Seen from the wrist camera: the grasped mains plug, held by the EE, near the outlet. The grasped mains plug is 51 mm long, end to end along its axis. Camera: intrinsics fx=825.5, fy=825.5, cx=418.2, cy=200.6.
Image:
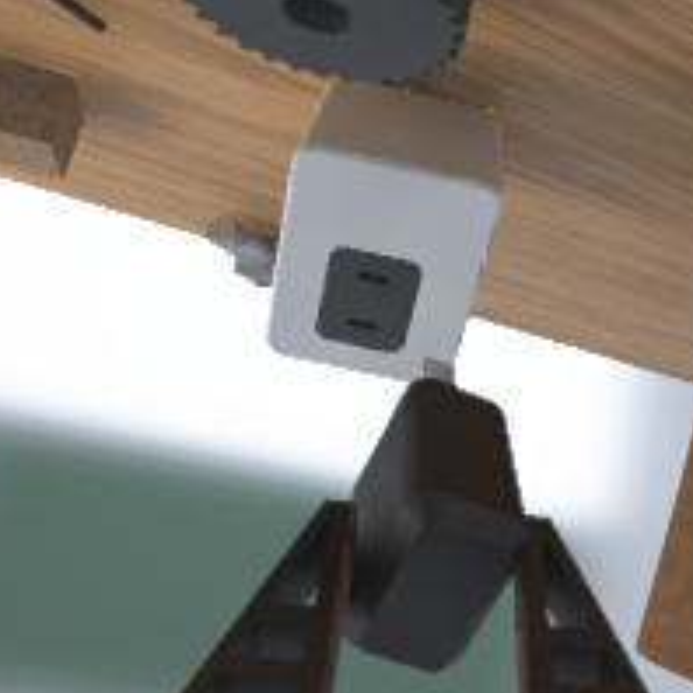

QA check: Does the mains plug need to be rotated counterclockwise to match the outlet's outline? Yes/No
Yes
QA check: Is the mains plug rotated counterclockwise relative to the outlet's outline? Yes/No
No
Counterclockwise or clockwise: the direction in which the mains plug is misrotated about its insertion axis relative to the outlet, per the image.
clockwise
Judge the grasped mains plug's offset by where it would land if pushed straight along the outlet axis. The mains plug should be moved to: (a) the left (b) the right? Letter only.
a
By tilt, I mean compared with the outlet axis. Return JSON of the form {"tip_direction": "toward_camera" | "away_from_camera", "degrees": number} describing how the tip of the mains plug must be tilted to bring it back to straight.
{"tip_direction": "toward_camera", "degrees": 8}
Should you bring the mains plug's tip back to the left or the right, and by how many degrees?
The right, 4°
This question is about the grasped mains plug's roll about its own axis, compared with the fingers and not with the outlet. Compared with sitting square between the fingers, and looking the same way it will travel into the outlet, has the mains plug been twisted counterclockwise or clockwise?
clockwise
